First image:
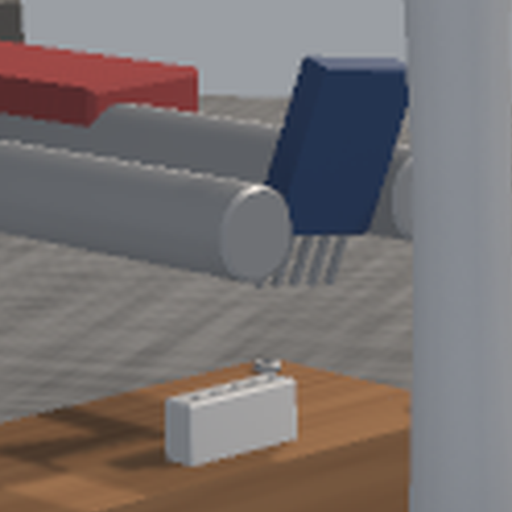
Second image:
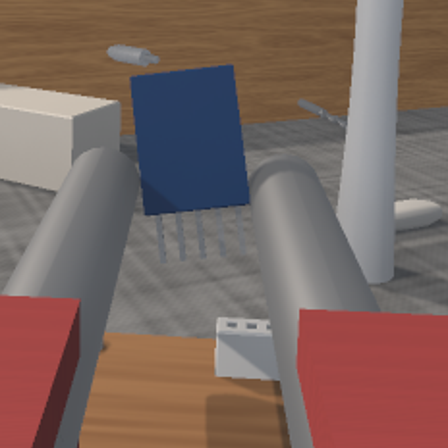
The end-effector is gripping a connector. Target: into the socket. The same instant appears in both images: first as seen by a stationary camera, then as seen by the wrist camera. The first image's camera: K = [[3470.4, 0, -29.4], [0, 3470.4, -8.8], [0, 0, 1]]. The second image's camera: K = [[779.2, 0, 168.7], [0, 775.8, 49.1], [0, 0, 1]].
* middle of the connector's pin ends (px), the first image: [293, 285]
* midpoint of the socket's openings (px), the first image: [230, 388]
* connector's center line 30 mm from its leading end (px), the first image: [355, 84]
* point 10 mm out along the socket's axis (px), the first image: [227, 316]
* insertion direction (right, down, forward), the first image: [0.04, 0.99, 0.14]
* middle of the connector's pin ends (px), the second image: [203, 258]
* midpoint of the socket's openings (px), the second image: [272, 326]
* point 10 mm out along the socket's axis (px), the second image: [275, 273]
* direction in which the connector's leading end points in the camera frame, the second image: [0.11, 0.98, -0.15]
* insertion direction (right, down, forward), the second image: [-0.03, 0.99, 0.15]
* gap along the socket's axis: 12.1 mm
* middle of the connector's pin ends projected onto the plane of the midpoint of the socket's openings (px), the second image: [201, 323]
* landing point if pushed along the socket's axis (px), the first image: [296, 371]

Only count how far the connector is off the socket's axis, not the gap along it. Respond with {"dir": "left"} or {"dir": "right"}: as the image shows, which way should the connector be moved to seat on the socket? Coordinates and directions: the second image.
{"dir": "right"}

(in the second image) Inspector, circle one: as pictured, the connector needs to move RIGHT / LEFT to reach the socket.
Right

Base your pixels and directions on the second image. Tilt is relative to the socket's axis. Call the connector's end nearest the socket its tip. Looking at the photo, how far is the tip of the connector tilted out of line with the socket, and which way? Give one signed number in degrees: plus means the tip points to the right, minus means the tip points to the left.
10°

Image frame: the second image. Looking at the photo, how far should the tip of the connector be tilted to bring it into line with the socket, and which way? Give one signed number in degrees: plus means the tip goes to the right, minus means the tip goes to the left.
-10°

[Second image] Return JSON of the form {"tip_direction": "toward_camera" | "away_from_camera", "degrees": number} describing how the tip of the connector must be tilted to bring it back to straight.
{"tip_direction": "away_from_camera", "degrees": 16}
